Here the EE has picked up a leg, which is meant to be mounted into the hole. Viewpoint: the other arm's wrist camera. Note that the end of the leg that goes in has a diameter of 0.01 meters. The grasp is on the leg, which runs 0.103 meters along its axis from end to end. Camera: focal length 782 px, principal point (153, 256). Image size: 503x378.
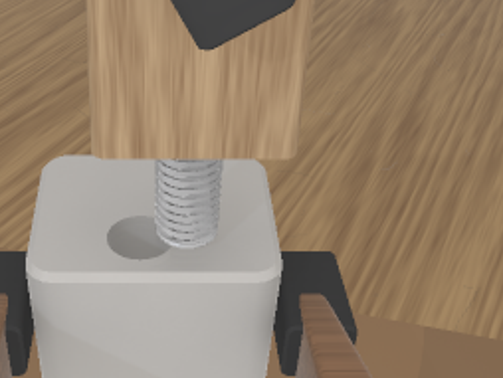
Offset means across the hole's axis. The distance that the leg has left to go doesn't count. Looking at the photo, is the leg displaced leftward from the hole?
No
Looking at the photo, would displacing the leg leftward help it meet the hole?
Yes
